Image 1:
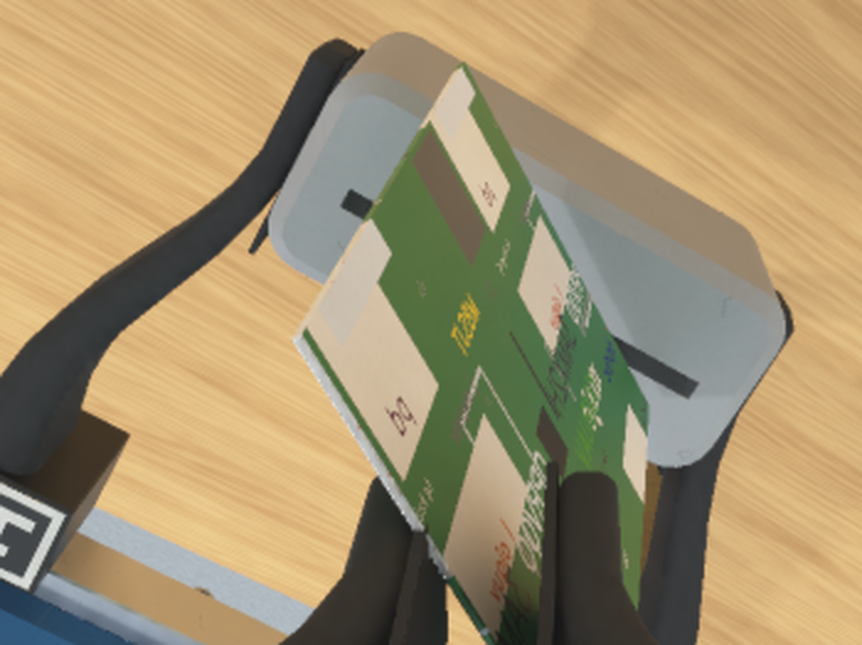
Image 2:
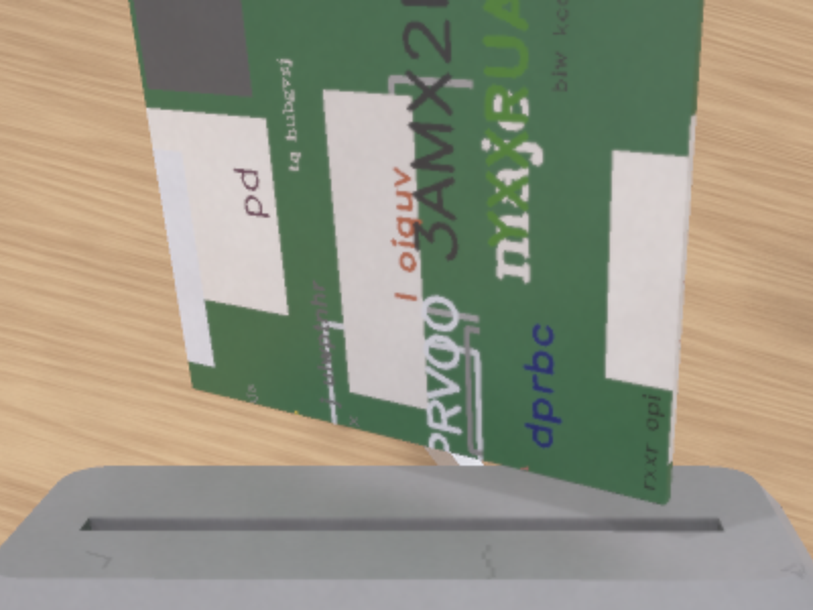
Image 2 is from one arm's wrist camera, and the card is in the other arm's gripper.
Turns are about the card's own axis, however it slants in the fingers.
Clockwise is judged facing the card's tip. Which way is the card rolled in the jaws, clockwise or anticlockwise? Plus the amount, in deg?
clockwise, 27°
